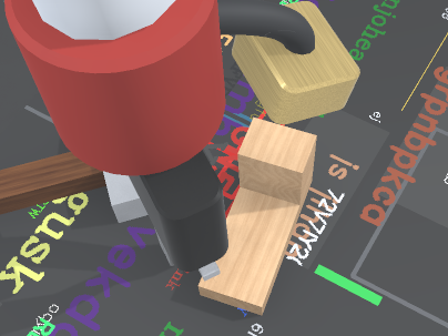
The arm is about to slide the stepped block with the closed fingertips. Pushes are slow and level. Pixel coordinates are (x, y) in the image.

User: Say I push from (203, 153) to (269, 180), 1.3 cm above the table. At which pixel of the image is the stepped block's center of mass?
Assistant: (266, 201)

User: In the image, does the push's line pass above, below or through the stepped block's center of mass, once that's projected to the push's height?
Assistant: Above it

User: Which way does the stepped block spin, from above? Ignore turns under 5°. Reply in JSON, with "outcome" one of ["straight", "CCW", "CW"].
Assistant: {"outcome": "CW"}
